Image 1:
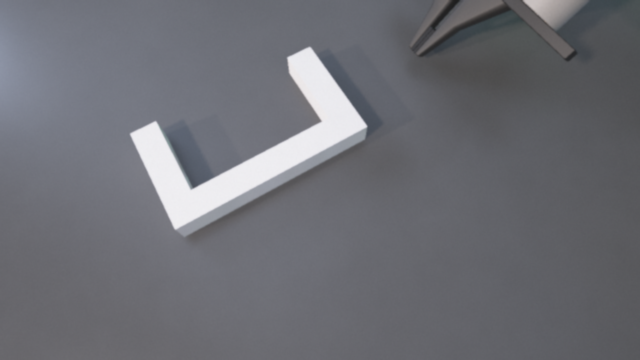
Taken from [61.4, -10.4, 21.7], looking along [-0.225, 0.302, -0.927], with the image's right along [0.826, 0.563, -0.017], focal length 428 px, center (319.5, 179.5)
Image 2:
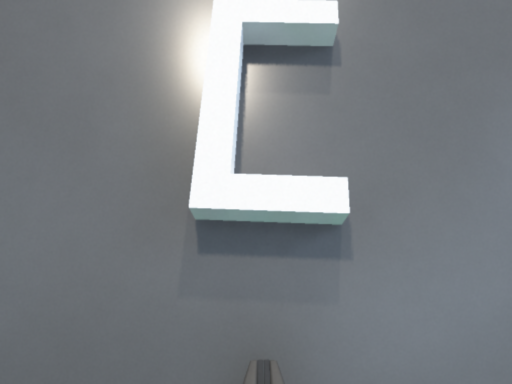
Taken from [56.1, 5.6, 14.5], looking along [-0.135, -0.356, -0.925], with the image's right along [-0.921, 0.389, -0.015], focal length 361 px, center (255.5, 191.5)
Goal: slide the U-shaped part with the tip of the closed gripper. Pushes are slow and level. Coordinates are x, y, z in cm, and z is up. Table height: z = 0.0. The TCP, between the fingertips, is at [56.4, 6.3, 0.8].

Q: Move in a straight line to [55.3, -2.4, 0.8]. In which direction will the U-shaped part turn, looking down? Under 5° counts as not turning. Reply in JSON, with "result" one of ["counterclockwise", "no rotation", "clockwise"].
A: {"result": "clockwise"}
